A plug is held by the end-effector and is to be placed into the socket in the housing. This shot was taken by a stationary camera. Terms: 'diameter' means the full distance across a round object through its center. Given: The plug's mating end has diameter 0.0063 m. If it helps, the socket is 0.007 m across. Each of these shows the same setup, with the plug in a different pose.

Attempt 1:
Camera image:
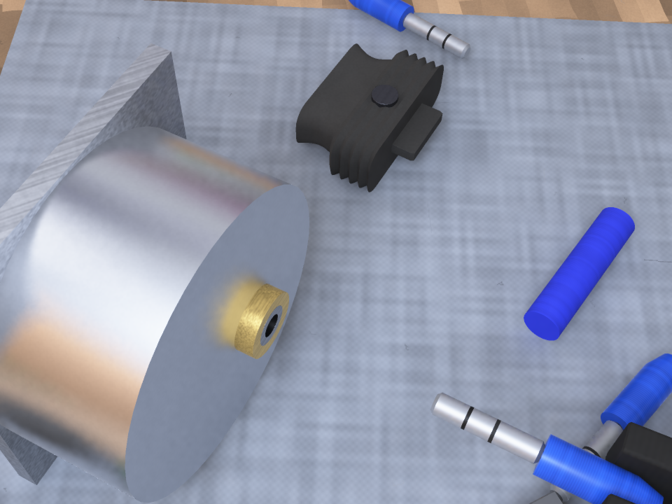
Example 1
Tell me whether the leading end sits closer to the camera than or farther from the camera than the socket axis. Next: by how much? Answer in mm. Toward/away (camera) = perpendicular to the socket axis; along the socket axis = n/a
Farther, 0.2 mm
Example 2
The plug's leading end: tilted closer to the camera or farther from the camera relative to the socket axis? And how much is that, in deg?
0°
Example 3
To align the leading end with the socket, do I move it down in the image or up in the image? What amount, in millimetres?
Down, 0.2 mm
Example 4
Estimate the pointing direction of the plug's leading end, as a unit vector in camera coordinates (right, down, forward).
[-0.88, -0.40, 0.24]

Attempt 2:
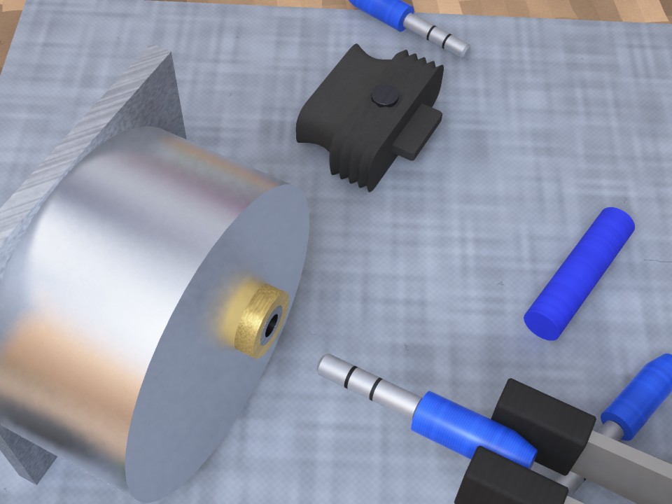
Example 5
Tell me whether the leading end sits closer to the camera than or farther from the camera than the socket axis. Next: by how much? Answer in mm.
Closer, 1.5 mm
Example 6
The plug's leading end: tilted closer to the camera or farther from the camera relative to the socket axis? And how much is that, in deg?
Farther, 7°
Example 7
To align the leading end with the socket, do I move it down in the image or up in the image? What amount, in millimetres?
Up, 3.3 mm
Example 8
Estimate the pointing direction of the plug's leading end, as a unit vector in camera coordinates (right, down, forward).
[-0.86, -0.37, 0.36]

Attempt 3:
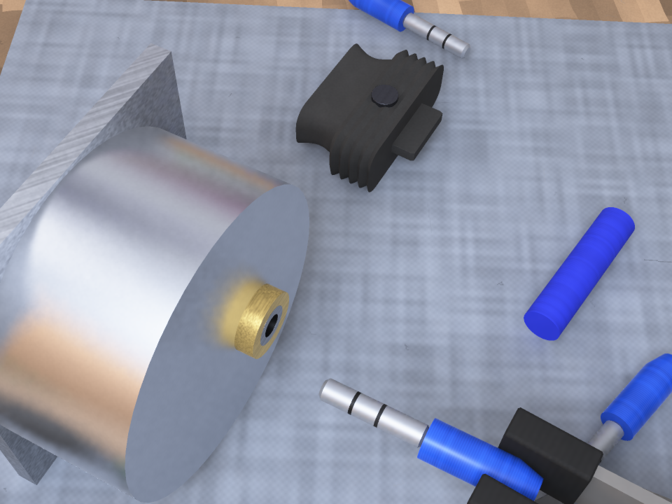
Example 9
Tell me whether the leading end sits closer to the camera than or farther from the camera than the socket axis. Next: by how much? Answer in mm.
Closer, 3.4 mm
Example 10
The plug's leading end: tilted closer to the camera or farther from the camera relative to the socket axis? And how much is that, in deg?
0°
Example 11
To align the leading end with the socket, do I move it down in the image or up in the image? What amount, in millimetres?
Up, 9.0 mm
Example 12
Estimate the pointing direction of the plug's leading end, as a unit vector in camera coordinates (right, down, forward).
[-0.89, -0.39, 0.24]

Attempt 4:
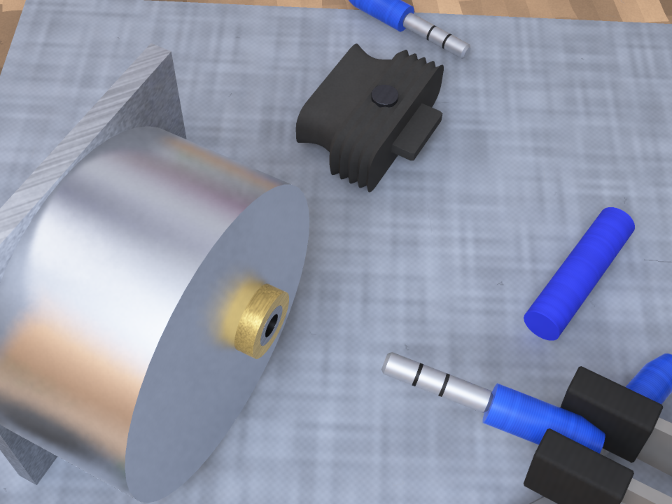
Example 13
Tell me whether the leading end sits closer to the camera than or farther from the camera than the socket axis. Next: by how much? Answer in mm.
Farther, 1.9 mm
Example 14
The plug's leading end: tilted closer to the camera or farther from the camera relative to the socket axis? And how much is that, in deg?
Closer, 8°
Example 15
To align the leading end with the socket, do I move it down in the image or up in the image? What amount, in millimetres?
Down, 4.2 mm
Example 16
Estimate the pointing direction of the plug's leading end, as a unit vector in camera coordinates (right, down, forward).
[-0.93, -0.35, 0.10]

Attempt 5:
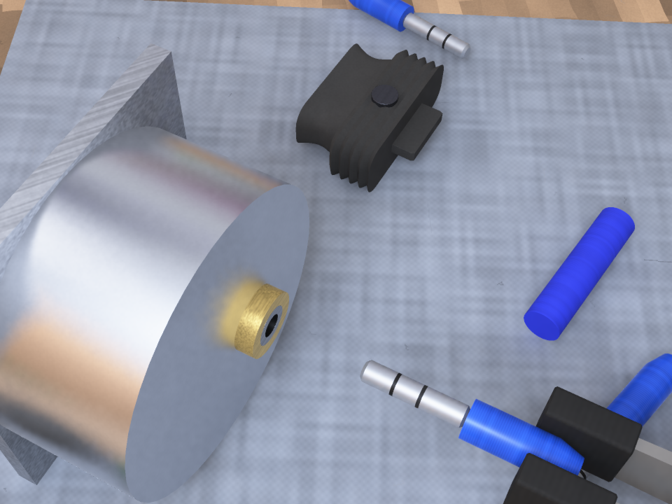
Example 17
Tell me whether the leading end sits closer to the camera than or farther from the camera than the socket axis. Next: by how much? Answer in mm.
0.0 mm
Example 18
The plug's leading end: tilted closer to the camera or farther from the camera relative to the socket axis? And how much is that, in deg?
0°
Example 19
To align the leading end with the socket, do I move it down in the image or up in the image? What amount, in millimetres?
0.0 mm
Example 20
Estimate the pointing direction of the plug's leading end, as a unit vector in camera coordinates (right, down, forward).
[-0.89, -0.39, 0.24]

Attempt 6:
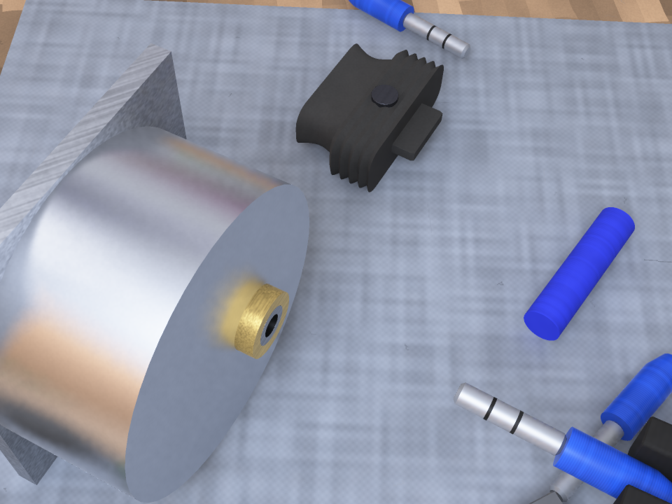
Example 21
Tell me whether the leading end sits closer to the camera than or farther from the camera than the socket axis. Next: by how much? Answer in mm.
Farther, 0.9 mm
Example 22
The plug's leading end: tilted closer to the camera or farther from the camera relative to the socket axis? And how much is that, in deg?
Closer, 4°
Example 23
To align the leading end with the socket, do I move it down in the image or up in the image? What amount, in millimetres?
Down, 5.1 mm
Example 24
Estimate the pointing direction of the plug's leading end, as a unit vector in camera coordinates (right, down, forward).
[-0.88, -0.44, 0.17]
